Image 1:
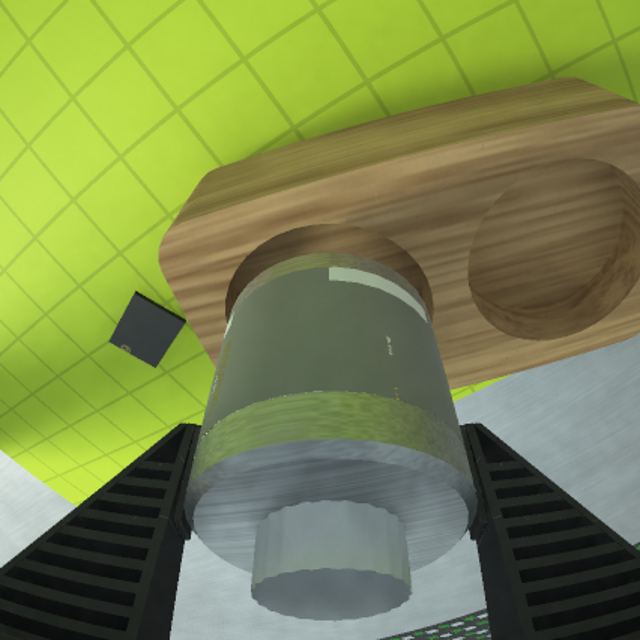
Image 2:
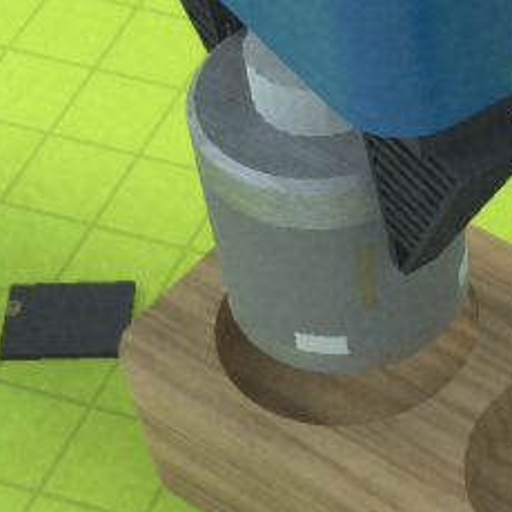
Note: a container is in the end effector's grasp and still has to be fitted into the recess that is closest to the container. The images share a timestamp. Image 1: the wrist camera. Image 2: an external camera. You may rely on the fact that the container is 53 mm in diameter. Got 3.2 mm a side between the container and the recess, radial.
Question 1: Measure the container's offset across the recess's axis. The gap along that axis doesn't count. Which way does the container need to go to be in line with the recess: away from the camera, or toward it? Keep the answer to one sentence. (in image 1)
It needs to go away from the camera.
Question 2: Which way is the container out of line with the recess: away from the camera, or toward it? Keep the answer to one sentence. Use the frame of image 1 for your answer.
It is out of line toward the camera.
